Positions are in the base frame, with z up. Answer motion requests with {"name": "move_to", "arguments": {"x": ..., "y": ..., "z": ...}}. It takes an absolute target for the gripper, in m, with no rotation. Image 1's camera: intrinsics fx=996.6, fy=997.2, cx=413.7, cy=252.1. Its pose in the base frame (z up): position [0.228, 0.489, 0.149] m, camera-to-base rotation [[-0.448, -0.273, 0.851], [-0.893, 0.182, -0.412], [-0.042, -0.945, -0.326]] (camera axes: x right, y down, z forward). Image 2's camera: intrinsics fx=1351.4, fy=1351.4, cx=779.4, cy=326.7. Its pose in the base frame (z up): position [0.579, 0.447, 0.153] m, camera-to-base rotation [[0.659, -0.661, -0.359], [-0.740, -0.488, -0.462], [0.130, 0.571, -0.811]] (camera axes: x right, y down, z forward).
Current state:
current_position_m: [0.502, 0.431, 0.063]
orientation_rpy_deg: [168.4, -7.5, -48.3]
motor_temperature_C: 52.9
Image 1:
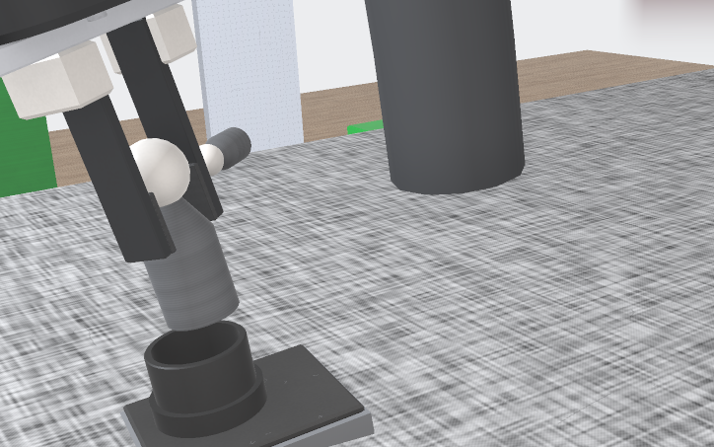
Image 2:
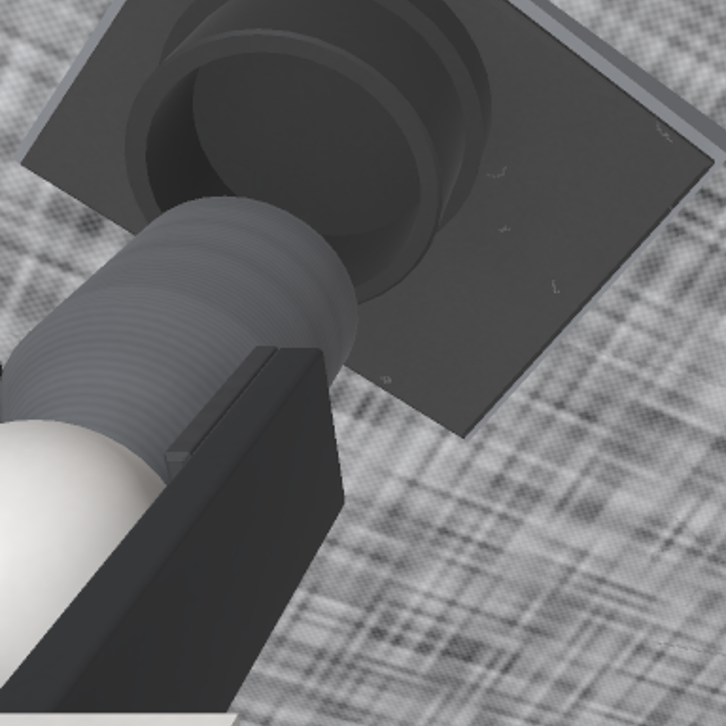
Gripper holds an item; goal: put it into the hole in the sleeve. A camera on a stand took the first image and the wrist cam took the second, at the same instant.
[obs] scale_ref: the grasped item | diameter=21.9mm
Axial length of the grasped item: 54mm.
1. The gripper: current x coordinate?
0.502

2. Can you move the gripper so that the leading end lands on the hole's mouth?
{"name": "move_to", "arguments": {"x": 0.509, "y": 0.433, "z": 0.052}}

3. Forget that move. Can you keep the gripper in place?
{"name": "move_to", "arguments": {"x": 0.502, "y": 0.431, "z": 0.063}}
